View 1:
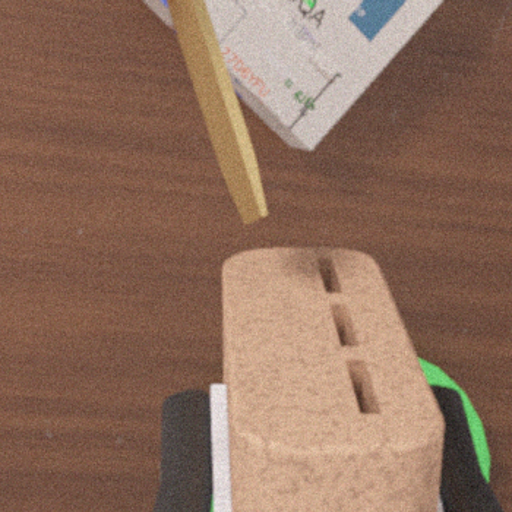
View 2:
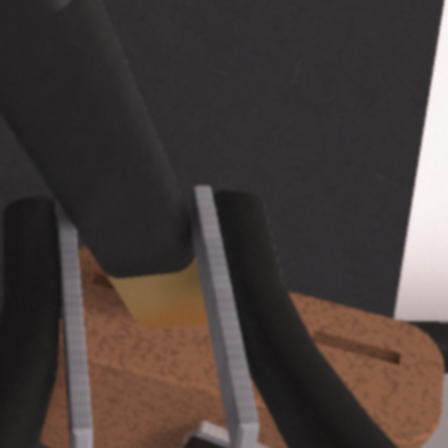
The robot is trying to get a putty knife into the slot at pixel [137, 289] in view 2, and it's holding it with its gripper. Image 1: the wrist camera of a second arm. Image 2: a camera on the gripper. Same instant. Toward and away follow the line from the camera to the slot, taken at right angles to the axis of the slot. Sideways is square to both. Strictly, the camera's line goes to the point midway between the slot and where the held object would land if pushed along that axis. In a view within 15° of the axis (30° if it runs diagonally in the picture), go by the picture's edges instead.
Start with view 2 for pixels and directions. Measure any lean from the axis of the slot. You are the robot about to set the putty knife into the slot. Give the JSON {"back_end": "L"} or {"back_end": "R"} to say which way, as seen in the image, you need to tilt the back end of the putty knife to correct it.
{"back_end": "R"}
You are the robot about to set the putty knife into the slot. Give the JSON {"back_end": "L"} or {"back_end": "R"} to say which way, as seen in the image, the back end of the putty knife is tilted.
{"back_end": "L"}
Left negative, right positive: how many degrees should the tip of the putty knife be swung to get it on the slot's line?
-16°
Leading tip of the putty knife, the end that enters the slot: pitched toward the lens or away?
Away
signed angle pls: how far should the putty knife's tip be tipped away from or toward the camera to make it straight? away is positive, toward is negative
-21°
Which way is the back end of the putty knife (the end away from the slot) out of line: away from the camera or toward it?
Toward it
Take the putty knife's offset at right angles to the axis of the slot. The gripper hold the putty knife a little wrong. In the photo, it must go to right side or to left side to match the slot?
Left side
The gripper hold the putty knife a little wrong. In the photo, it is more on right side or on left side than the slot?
Right side
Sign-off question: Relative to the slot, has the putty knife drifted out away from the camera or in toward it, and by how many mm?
In toward the camera, 10.5 mm
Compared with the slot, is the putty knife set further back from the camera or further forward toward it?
Further forward
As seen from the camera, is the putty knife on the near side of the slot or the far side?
near
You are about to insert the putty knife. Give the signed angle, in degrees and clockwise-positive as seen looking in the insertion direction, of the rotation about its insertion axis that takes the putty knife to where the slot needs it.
+13°
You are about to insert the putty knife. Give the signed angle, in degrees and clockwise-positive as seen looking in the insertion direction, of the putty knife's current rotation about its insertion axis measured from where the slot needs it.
-13°
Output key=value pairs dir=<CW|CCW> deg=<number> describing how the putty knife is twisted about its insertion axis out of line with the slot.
dir=CCW deg=13
